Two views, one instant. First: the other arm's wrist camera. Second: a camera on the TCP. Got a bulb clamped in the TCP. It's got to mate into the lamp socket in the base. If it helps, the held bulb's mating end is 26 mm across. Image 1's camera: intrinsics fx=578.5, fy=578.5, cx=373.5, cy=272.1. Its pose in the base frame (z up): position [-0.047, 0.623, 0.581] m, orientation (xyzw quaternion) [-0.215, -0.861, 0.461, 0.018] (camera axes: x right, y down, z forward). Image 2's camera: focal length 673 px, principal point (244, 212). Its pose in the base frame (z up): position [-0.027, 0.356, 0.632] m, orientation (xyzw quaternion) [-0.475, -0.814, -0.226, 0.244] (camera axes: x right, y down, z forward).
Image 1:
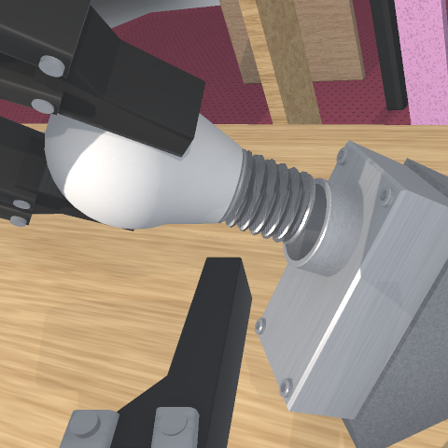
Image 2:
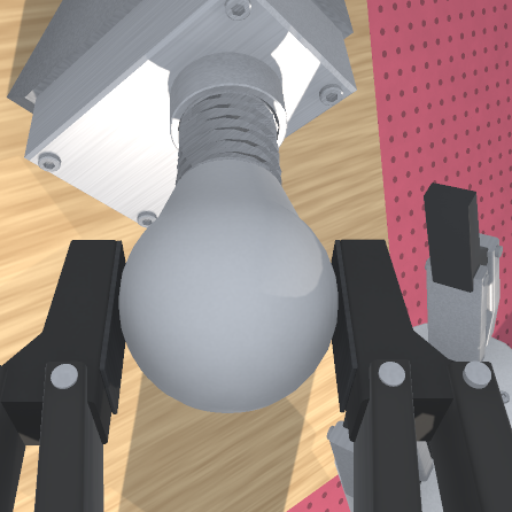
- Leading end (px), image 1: (299, 209)
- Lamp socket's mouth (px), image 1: (305, 222)
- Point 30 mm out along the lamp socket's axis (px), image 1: (221, 193)
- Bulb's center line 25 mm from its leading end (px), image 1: (229, 185)
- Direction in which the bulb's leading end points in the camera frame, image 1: [0.83, 0.26, 0.50]
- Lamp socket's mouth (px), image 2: (229, 130)
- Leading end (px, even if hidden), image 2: (228, 126)
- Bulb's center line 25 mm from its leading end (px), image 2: (228, 196)
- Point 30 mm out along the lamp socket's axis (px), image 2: (235, 216)
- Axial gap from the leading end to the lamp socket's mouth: 2.4 mm
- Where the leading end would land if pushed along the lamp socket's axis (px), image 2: (228, 119)
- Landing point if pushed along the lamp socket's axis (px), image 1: (305, 212)
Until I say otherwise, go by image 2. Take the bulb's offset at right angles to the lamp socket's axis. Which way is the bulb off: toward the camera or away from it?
Toward the camera, 3.9 mm.
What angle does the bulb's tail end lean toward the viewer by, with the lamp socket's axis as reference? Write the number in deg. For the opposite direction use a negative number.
2
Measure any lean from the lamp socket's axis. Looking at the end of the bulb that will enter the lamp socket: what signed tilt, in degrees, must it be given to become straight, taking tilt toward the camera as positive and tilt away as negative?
2°
